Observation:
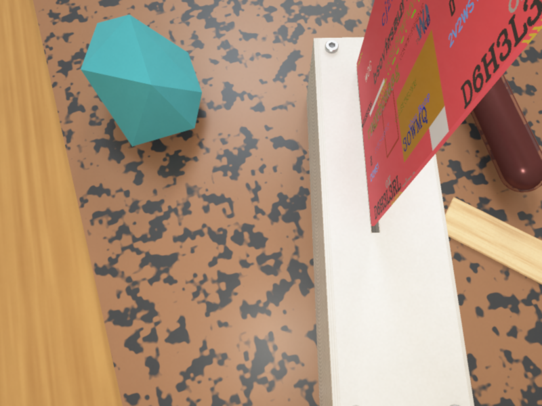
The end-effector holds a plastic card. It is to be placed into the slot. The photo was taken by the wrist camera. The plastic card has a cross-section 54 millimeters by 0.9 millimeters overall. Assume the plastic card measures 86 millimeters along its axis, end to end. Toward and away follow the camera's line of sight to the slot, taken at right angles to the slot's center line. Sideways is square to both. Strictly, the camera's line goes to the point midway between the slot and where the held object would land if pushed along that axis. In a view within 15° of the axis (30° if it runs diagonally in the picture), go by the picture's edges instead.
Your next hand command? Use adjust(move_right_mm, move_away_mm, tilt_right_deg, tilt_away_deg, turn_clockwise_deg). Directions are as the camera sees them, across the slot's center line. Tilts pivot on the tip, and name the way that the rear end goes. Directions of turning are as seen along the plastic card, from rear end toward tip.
adjust(1.3, -0.3, 0, 0, 0)

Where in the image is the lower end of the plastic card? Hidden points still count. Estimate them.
(364, 139)

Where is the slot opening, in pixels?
(367, 143)

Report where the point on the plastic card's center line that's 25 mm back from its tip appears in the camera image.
(385, 90)

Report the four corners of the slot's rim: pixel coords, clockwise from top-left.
(356, 67), (363, 67), (380, 232), (371, 232)

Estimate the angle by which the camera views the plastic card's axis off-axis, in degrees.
30

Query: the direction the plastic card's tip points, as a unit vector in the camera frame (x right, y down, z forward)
[0.01, 0.32, 0.95]

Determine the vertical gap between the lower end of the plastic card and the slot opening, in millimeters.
1.2

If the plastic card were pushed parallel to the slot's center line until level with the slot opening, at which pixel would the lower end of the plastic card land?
(363, 141)

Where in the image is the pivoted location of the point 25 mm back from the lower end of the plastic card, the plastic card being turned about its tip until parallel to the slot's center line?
(385, 90)
